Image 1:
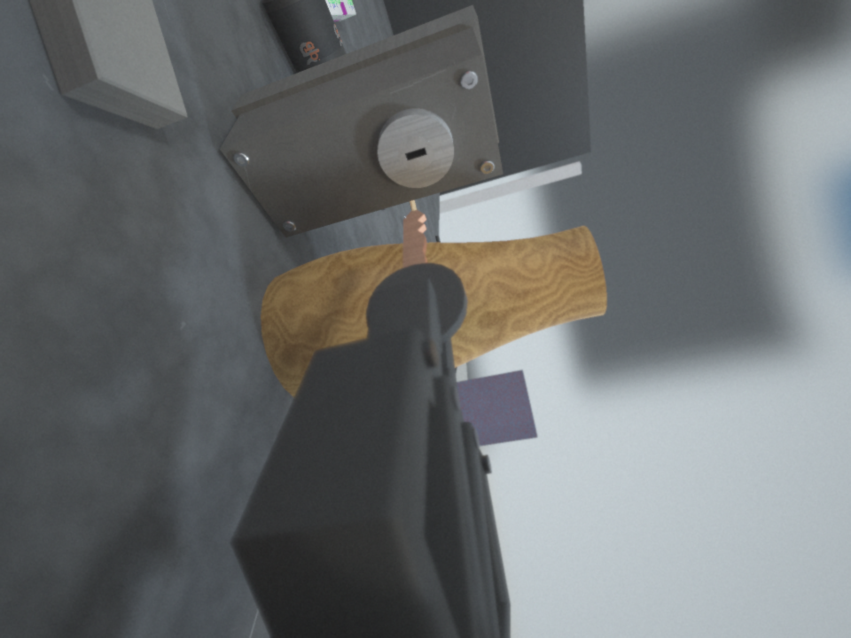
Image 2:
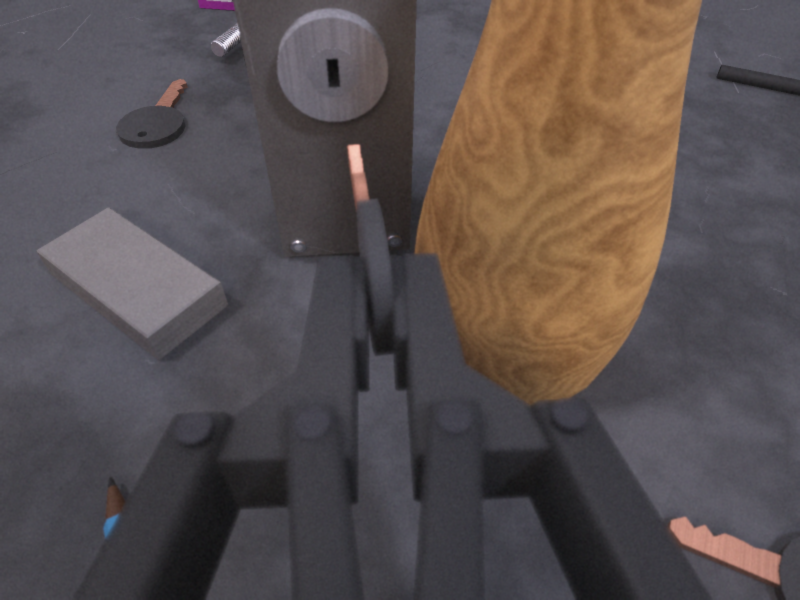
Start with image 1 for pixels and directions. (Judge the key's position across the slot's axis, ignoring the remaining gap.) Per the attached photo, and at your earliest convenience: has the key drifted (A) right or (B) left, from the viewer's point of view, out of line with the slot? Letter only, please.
B
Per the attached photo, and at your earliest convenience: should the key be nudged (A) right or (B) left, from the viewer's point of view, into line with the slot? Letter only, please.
A
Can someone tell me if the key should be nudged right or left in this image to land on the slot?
It should be nudged right.
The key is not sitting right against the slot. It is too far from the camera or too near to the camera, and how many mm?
Too far from the camera, by 4.2 mm.
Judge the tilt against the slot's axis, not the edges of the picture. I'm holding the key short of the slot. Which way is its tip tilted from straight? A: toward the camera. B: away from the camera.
A
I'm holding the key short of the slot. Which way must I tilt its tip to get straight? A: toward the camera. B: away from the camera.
B
